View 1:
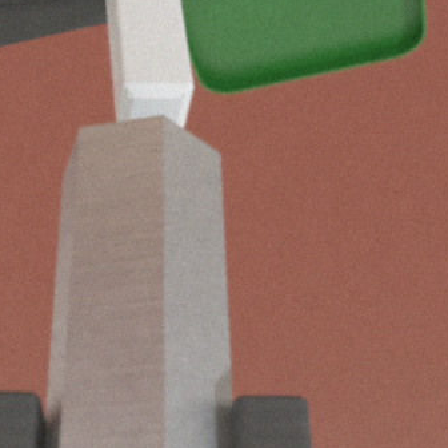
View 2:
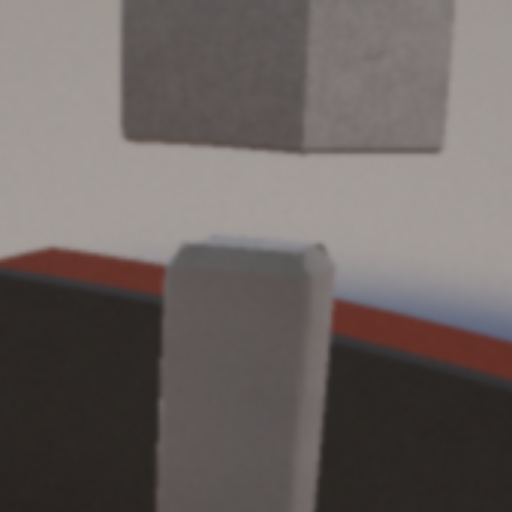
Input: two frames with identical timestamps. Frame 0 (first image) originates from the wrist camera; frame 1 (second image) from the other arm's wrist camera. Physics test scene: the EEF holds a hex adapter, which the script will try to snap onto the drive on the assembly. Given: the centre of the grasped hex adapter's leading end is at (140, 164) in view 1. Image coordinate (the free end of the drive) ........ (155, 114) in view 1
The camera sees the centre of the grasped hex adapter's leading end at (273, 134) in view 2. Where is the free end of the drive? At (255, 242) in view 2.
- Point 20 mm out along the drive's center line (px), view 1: (170, 240)
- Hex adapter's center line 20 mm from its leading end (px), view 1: (138, 297)
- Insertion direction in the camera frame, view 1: [-0.08, -0.84, 0.53]
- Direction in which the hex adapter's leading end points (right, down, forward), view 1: [0.01, -0.84, 0.54]
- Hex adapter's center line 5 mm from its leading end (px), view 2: (276, 57)
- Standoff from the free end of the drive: 7.4 mm
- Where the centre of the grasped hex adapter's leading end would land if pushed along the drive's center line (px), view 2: (265, 248)
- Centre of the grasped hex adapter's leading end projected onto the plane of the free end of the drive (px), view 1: (135, 120)
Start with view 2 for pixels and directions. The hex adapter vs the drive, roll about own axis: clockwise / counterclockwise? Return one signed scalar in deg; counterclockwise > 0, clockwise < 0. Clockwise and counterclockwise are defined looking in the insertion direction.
21
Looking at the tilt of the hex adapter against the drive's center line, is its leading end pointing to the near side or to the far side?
Far side
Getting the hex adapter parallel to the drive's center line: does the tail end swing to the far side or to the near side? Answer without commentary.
Far side
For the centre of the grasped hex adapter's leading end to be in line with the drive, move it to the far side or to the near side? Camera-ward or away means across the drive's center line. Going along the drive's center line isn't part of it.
Far side
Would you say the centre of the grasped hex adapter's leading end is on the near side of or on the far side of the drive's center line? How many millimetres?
Near side, 2.8 mm
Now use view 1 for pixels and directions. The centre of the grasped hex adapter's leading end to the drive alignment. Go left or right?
Right
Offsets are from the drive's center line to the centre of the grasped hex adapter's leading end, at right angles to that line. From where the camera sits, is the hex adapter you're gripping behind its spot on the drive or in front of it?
Behind
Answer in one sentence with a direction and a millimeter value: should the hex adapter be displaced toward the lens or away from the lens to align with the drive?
It should be displaced 0.8 mm toward the lens.
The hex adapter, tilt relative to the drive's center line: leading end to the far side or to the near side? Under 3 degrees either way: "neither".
neither
